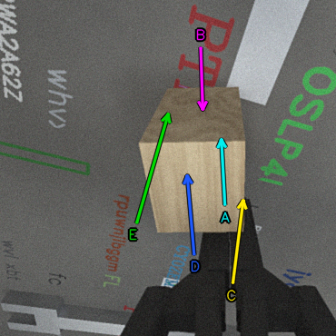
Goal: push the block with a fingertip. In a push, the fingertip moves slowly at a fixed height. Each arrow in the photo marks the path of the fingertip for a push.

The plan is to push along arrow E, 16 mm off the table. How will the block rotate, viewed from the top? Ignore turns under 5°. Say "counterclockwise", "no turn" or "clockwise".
clockwise
